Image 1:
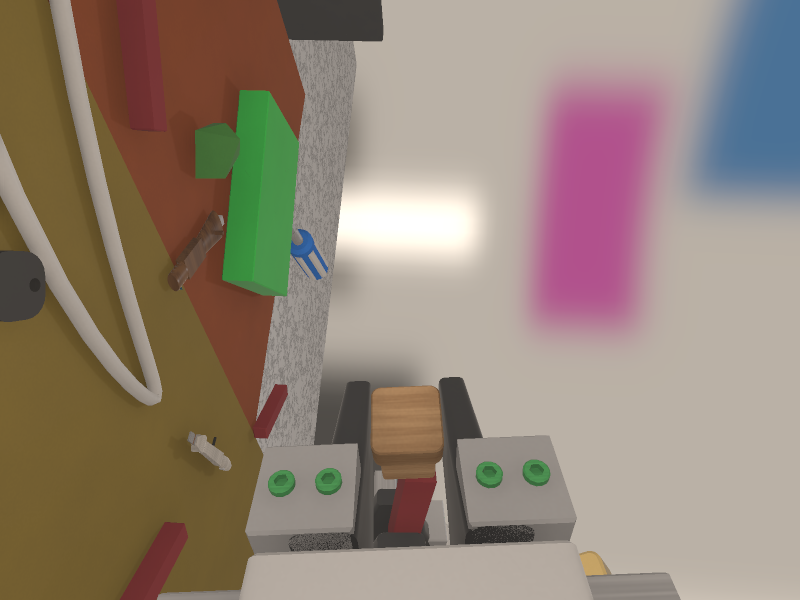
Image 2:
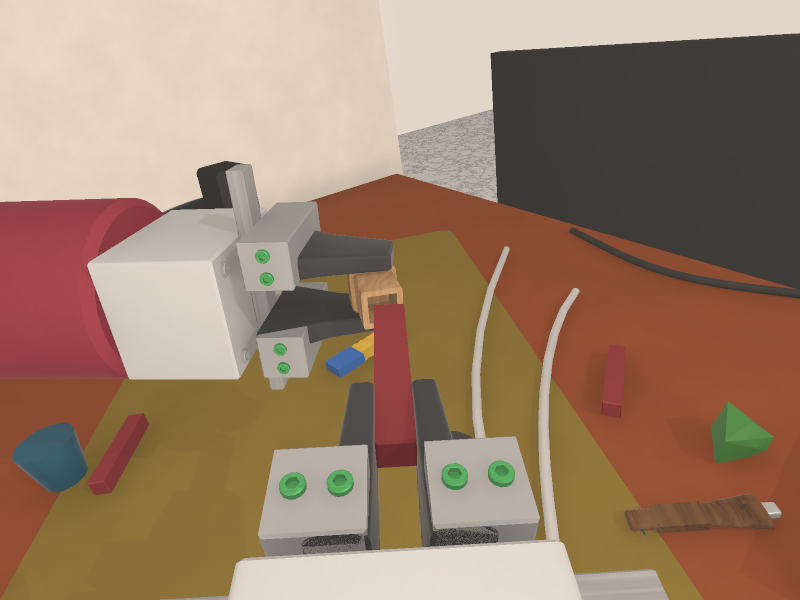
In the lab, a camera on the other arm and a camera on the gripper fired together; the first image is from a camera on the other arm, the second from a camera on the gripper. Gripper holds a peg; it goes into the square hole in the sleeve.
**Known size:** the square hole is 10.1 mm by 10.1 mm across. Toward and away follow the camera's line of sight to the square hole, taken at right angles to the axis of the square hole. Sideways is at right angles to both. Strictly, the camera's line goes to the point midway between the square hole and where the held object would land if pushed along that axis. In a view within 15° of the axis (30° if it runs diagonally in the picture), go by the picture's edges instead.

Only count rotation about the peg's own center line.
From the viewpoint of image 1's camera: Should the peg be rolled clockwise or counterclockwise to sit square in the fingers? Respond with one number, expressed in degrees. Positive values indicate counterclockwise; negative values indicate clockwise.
0
